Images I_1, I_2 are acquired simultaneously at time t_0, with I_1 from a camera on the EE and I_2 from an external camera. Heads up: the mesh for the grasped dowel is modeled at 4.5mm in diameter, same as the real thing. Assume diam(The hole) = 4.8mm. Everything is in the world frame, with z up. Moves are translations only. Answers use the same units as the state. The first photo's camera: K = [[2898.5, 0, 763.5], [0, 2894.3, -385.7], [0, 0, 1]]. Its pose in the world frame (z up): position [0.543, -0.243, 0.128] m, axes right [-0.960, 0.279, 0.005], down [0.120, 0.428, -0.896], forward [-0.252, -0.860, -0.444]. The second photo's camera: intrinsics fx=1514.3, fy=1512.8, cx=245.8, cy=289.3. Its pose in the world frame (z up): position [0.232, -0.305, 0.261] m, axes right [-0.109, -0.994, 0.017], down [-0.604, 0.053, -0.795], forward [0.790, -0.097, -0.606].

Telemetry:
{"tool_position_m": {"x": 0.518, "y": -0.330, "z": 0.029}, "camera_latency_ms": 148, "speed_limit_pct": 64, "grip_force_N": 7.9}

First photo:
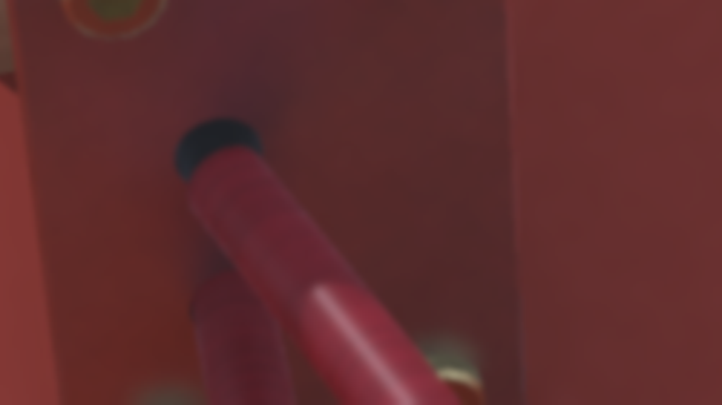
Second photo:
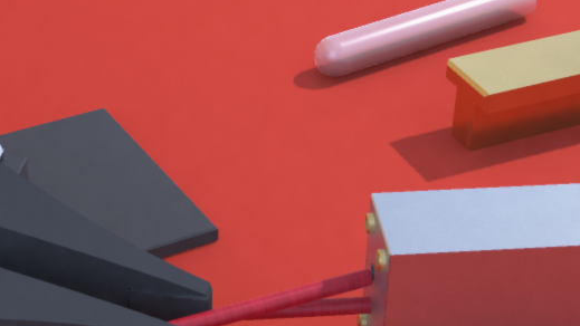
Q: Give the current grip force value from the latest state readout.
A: 7.9 N
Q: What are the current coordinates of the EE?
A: {"x": 0.518, "y": -0.330, "z": 0.029}
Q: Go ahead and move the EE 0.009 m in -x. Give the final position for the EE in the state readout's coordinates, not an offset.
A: {"x": 0.509, "y": -0.330, "z": 0.029}
